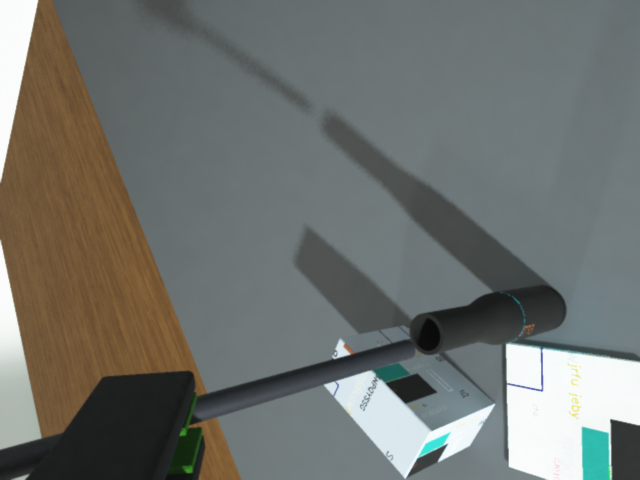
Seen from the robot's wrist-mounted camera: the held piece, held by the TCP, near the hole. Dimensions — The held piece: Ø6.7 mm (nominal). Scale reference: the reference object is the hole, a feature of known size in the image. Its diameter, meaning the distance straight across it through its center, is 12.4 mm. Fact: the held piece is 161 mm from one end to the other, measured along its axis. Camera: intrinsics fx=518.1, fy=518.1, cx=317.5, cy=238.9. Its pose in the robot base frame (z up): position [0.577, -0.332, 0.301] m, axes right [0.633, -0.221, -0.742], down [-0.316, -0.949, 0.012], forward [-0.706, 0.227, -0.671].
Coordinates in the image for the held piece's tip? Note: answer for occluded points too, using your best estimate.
[408, 348]

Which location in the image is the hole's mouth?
[426, 334]

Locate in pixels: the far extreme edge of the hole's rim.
[413, 337]

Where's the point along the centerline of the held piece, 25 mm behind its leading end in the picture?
[352, 364]

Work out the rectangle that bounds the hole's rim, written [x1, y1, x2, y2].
[412, 317, 440, 350]

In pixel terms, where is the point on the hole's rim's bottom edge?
[430, 350]

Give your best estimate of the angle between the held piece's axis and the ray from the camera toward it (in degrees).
48

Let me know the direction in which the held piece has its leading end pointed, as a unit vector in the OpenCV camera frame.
[0.82, -0.08, 0.57]

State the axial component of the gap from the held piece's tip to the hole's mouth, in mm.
14.2

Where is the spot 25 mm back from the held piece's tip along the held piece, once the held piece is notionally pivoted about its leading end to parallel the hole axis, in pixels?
[358, 361]

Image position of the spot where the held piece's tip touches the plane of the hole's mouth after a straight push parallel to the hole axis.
[432, 342]

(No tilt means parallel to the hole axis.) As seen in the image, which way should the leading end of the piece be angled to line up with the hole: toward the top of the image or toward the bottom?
bottom

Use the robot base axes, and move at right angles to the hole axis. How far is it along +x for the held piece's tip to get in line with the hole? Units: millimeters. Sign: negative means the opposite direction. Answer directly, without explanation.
-1.8

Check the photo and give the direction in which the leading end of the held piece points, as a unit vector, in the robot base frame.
[0.14, 0.03, -0.99]

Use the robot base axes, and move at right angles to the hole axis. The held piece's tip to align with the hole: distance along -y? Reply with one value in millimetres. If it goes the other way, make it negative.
-3.6

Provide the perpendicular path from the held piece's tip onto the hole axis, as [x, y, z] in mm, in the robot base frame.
[-1.8, 3.6, 0.0]

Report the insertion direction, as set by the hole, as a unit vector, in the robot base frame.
[0.00, 0.00, -1.00]

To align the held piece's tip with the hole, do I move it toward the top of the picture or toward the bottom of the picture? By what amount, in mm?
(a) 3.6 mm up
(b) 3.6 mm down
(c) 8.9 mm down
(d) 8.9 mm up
a

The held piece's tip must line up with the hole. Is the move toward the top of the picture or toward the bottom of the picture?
up

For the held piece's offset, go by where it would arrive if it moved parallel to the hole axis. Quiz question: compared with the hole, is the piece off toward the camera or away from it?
Toward it

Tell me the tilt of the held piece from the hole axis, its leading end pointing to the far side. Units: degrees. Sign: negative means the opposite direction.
-8

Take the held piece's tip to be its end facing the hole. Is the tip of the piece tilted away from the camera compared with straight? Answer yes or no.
no

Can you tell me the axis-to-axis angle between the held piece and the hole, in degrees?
8
